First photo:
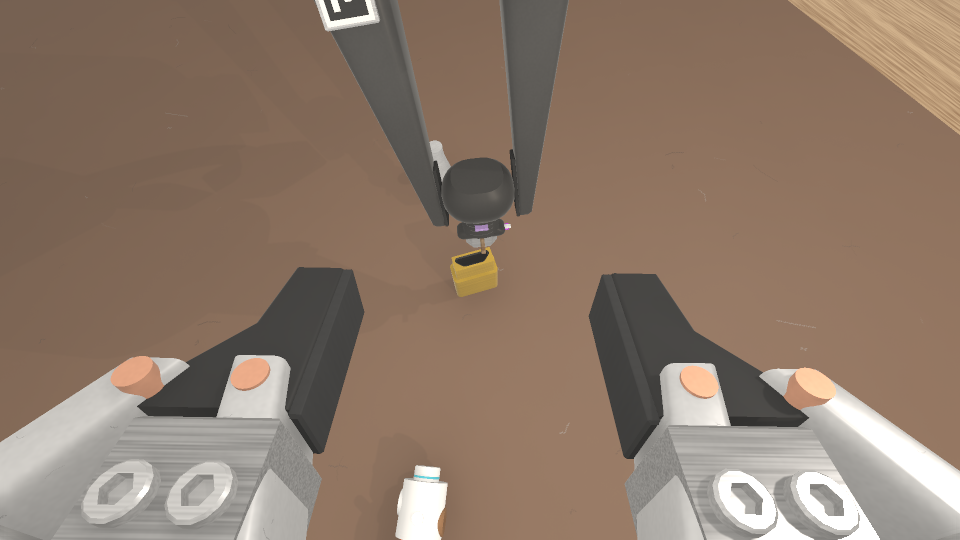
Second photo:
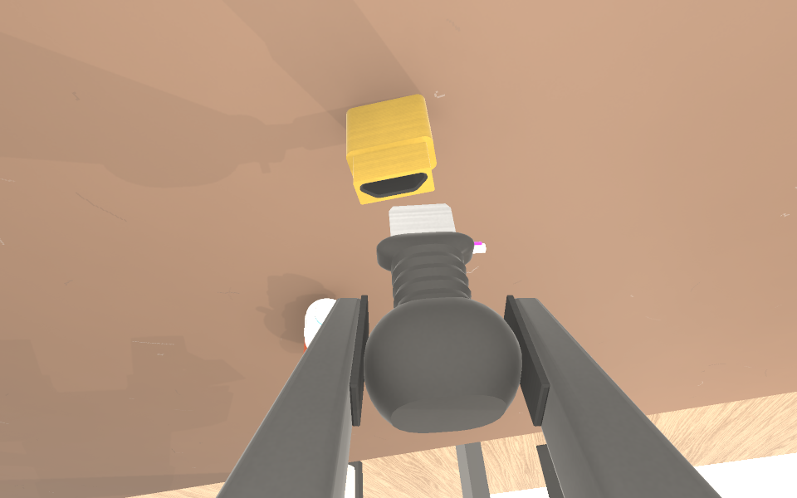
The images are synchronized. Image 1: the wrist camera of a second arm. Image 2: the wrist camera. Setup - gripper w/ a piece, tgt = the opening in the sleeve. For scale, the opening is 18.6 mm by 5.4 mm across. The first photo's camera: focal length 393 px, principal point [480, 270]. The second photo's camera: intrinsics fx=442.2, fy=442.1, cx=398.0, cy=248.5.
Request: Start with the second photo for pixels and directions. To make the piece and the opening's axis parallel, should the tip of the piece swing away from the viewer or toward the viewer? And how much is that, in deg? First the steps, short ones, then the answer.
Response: If it were straight, the piece would be seen about 46° from end-on
It's seen about 45° from end-on
Its back end leans 46 - 45 = 1° toward the viewer, so its tip points away from the viewer
Final answer: 1° toward

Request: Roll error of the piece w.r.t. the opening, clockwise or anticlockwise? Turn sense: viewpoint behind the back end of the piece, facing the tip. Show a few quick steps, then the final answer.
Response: Across its tip, its midline runs from [393, 210] to [444, 207]
Matched to the opening, that would run from [393, 213] to [444, 204]
So it's rolled about 10° clockwise
Final answer: Clockwise

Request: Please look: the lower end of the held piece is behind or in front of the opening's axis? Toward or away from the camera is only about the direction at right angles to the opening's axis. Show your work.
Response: The second photo: tip at [419, 208], opening at [394, 186]
The first photo: tip at [482, 244], opening at [472, 259]
Let g be the gap along the axis, d the offset away from the second photo's camera, and s the offset to the right in the second photo
s ≈ 6.1 mm
In the second photo it looks 6.6 mm out along the axis: 0.68 g + 0.73 d - 0.03 s = 6.6
In the first photo it looks 7.3 mm out along the axis: 0.46 g - 0.89 d + 0.07 s = 7.3
Solving: g = 11.7 mm, d = -1.7 mm
Final answer: In front

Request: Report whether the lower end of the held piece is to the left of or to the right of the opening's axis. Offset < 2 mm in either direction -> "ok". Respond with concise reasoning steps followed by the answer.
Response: Tip at [419, 208], opening at [394, 186]
Gap along the axis ≈ 11.7 mm
Pushed straight in, it lands at [414, 179]
Its miss has a component of 21.0 px to the right
Scale that way ≈ 3.46 px/mm
Offset = 21.0 / 3.46 = 6.1 mm
Final answer: Right
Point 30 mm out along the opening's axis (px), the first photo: [469, 231]
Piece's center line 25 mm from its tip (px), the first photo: [480, 217]
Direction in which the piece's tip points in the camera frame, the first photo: [0.04, 0.45, 0.89]
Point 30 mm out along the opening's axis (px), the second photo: [402, 269]
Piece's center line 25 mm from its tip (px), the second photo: [429, 283]
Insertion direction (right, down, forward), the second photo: [-0.07, -0.78, 0.63]
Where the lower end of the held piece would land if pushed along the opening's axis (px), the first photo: [482, 254]
